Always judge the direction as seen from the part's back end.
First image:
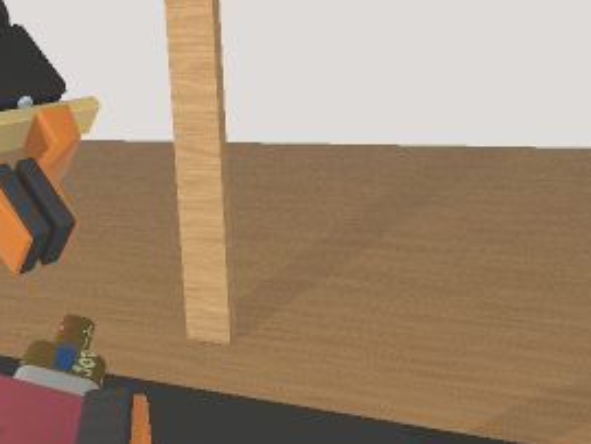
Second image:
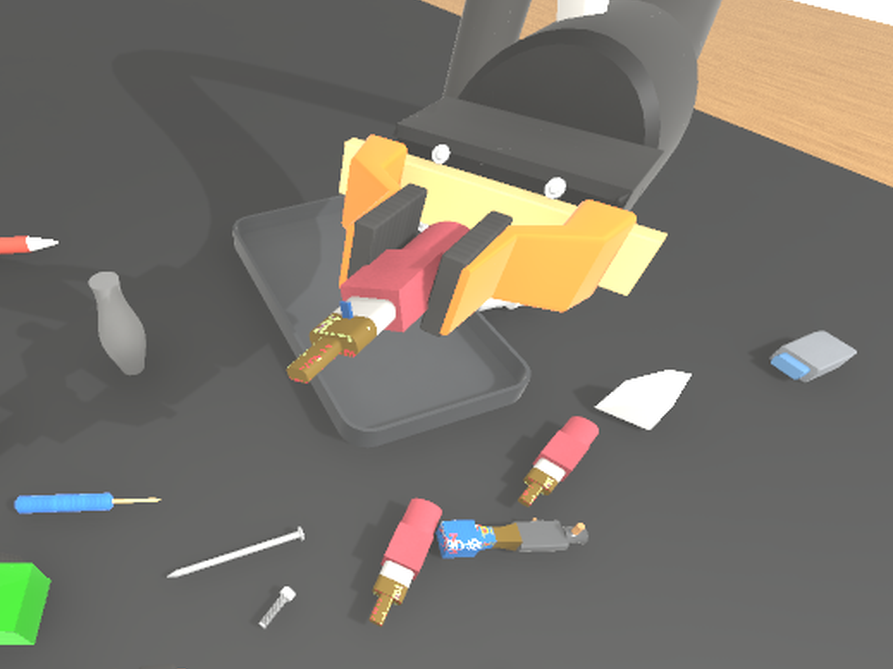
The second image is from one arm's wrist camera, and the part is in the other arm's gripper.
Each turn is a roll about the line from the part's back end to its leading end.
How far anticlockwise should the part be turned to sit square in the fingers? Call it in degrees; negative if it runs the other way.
20

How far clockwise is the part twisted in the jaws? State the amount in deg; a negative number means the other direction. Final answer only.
20
